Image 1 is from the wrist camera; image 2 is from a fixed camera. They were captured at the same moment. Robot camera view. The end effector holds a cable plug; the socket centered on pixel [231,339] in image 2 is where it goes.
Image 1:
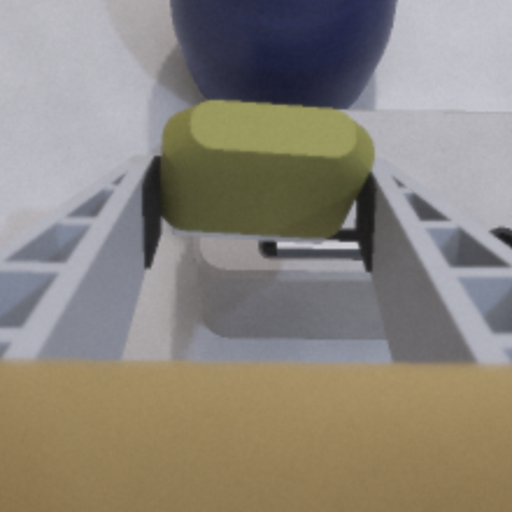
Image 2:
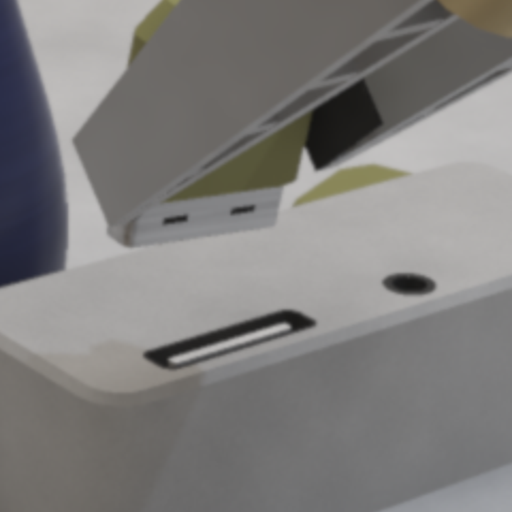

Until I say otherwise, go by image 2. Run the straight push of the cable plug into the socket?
Not yet. Tilt the cable plug's rear end 8° left, pivoting on its leading end. Move the cable plug 7.6 mm right and 22.0 mm away from the camera. Then push it straight in.

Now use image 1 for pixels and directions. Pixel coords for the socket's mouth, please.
x=330, y=243

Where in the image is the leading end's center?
x=248, y=225

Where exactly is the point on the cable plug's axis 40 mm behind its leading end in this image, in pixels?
x=272, y=133

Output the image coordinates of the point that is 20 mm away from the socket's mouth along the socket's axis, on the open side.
x=337, y=202

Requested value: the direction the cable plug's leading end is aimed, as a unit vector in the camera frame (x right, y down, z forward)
[-0.12, 0.39, 0.91]

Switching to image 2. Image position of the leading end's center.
x=192, y=229

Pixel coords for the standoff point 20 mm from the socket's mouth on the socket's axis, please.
x=236, y=235

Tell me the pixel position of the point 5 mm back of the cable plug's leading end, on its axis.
x=197, y=202

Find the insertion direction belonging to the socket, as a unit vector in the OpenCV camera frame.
[-0.08, 0.91, 0.40]

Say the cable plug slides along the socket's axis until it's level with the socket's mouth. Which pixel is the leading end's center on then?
x=184, y=391

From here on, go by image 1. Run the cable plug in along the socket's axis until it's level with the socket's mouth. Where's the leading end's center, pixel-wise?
x=248, y=286
